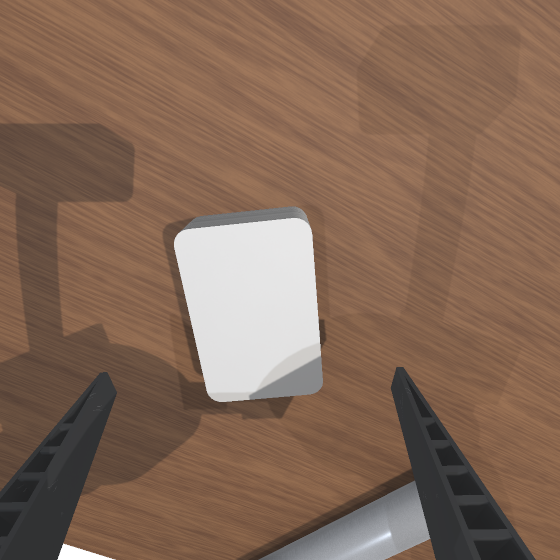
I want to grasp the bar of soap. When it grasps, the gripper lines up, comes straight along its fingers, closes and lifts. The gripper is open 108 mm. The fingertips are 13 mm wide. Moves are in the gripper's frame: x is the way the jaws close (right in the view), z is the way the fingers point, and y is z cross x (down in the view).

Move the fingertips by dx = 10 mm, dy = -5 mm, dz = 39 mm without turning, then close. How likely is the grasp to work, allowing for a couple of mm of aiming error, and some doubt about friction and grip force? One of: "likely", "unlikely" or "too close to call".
likely

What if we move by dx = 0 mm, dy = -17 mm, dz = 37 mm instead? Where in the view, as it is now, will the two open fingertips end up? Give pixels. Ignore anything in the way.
(132, 287) and (377, 283)

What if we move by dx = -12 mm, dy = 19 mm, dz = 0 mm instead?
(96, 411) and (355, 406)

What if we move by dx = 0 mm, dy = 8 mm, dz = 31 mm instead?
(142, 338) and (372, 334)

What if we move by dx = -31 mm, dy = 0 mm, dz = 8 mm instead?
(43, 366) and (310, 362)
